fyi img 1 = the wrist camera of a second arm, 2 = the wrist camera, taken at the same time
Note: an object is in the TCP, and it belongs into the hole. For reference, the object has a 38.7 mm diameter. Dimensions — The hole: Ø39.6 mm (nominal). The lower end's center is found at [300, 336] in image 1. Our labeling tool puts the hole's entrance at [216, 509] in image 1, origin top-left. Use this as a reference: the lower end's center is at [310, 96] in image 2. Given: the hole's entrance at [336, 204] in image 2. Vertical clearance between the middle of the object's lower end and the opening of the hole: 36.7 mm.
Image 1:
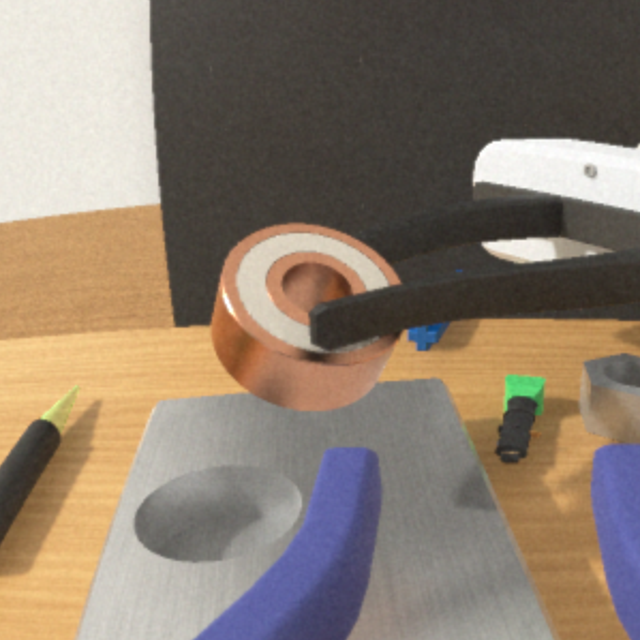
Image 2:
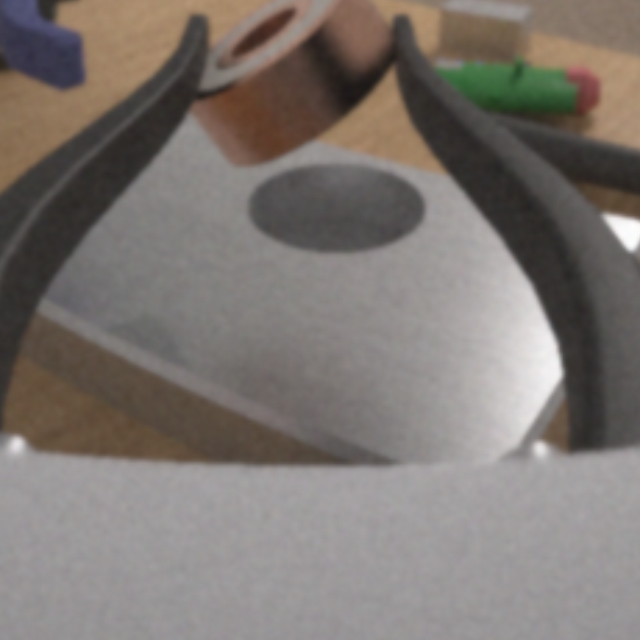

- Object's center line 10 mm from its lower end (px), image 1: [311, 305]
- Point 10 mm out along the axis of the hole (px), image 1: [209, 471]
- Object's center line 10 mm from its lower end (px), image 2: [279, 54]
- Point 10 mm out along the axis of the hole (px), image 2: [336, 165]
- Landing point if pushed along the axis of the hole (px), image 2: [311, 262]
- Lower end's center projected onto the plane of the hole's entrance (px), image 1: [313, 483]

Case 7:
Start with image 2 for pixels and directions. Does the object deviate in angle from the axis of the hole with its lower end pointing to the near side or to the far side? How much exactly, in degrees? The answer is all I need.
1° to the near side

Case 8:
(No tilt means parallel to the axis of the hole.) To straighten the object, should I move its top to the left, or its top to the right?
Top to the right

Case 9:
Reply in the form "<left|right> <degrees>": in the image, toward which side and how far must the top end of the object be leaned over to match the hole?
right 34

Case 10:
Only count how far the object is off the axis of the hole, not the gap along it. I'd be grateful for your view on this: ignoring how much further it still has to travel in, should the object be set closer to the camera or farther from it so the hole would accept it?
farther

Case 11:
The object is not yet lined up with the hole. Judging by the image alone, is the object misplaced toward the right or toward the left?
Toward the left

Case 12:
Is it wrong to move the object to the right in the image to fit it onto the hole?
No
